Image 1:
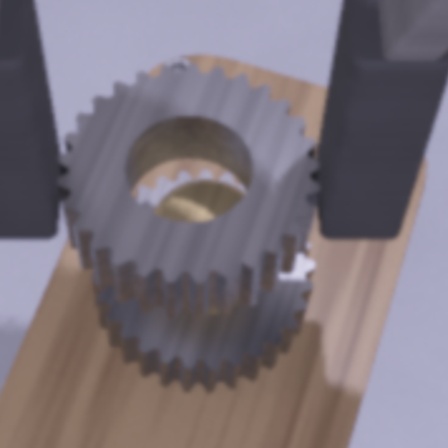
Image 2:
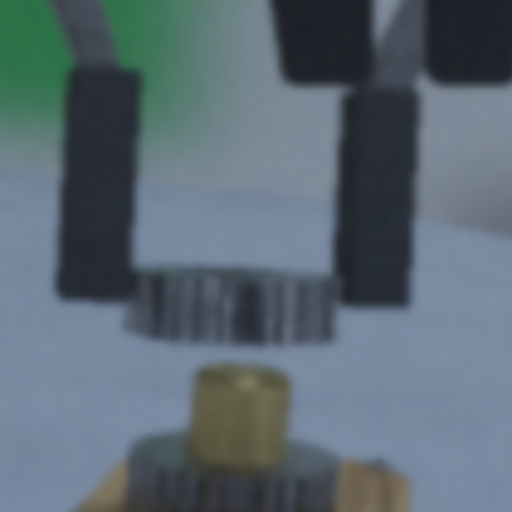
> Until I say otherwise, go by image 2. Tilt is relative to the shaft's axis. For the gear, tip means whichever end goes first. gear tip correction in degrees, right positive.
-2.5

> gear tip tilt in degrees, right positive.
2.5

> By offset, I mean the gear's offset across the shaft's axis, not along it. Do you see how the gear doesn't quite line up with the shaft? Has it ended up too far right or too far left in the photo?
It's ended up too far left.

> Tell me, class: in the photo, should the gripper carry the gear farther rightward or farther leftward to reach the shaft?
It should carry it farther rightward.

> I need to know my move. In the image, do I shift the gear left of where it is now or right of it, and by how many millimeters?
Right of it, 2 mm

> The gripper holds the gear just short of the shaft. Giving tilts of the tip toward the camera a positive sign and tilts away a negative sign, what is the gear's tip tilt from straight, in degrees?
+2.2°

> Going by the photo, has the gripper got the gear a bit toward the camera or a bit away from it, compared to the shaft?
A bit toward the camera, 1 mm.

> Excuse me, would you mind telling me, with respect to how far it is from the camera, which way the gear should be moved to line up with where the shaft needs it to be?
Farther from the camera

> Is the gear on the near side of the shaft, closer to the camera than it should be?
Yes
